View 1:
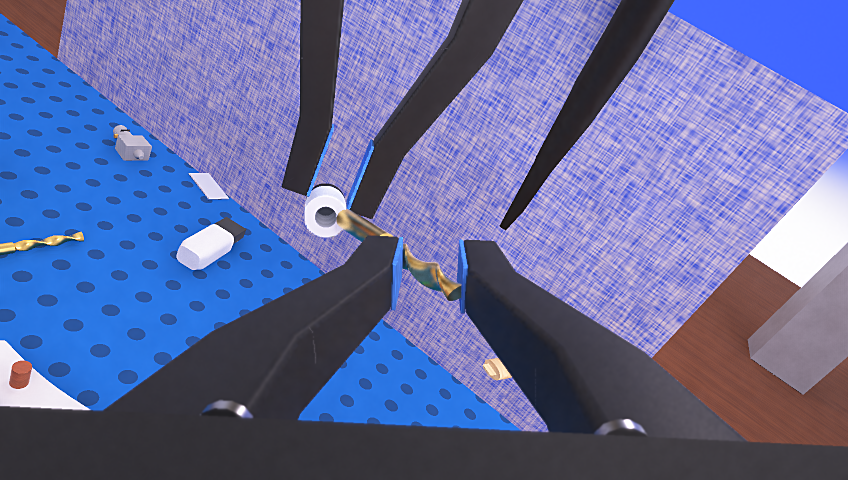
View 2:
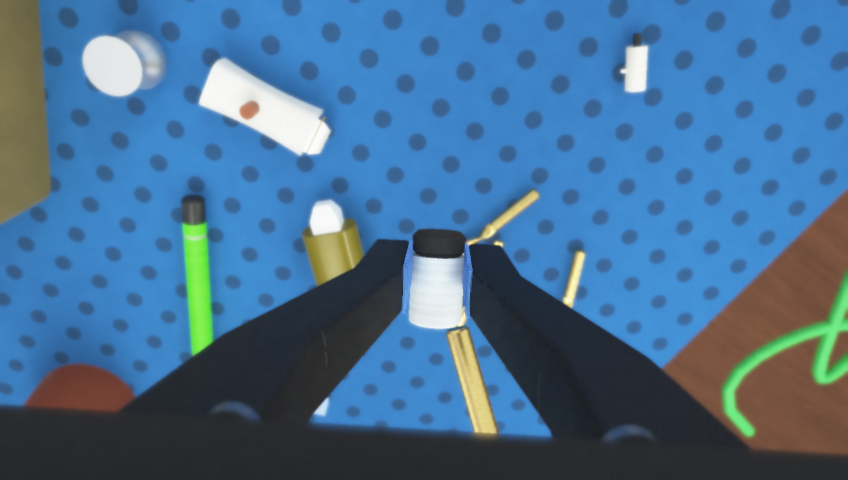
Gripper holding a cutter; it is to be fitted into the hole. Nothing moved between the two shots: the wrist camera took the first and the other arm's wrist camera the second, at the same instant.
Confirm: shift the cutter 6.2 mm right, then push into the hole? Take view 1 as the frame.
Not yet. That move goes the wrong way. Swing the cutter's rear end 19° left and 2° up in the image, pivoting on its leading end. Shift the cutter 6.2 mm left. Then guide it straight in.
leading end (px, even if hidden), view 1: [345, 218]
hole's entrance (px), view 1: [325, 217]
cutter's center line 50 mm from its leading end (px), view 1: [418, 266]
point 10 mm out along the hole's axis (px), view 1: [325, 224]
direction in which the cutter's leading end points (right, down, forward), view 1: [-0.49, -0.27, 0.83]
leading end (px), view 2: [456, 328]
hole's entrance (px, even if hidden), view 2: [434, 321]
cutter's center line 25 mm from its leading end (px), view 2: [482, 418]
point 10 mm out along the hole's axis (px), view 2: [433, 357]
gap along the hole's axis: 1.0 mm
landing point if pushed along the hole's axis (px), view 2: [456, 324]
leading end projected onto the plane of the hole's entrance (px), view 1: [344, 217]
